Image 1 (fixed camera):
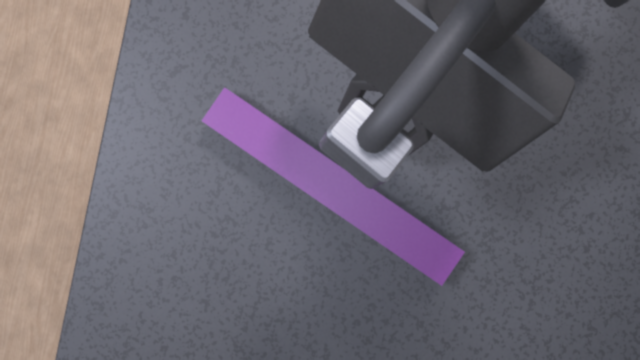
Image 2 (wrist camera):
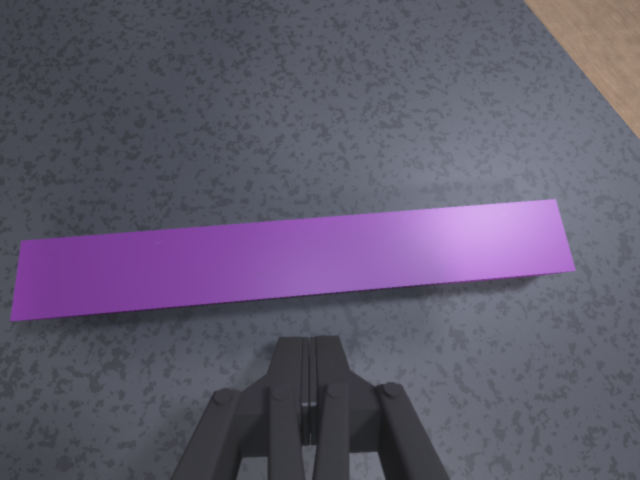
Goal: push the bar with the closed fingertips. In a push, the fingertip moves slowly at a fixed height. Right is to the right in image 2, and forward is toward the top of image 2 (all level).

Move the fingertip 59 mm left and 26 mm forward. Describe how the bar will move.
It slides, and turns clockwise by about 10° (seen from above).
